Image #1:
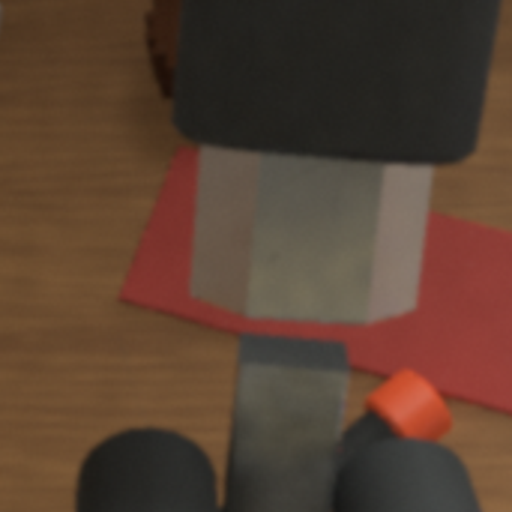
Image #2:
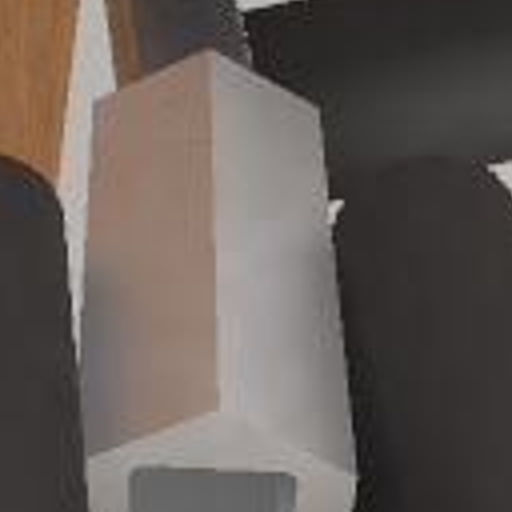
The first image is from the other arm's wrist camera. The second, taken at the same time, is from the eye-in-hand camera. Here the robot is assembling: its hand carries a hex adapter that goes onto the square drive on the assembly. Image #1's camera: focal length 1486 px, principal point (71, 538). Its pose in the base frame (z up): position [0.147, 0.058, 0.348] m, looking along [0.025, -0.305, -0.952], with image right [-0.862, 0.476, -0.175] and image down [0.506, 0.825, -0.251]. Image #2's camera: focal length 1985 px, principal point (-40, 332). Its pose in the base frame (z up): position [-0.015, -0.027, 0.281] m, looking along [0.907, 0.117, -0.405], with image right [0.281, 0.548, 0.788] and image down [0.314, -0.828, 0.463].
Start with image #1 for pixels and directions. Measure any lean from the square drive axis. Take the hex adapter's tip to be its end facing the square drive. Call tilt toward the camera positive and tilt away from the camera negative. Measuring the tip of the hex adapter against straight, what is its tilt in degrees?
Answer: +5°
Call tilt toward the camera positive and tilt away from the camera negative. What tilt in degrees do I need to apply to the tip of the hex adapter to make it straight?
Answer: -5°
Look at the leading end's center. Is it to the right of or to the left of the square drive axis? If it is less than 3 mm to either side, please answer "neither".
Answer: neither
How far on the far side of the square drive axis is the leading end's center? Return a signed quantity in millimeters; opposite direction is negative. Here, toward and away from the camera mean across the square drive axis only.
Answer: 0
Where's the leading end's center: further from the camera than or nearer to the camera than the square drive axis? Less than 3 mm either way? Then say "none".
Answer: none
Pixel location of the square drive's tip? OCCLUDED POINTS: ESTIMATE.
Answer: (293, 351)
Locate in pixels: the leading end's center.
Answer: (301, 304)
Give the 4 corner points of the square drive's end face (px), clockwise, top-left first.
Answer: (239, 331), (345, 341), (350, 373), (237, 362)
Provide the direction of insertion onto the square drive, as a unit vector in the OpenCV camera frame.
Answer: [-0.06, 0.91, 0.41]
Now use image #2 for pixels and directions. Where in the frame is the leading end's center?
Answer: (201, 156)
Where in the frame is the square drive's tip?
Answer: (190, 127)
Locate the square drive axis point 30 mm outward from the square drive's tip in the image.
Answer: (235, 370)
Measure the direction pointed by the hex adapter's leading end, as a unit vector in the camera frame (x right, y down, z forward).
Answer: [0.08, -0.63, 0.77]
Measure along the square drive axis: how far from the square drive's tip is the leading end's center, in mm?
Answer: 4 mm
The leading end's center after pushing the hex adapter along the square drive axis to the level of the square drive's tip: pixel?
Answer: (195, 125)
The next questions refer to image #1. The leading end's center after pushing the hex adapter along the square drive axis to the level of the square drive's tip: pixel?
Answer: (295, 353)
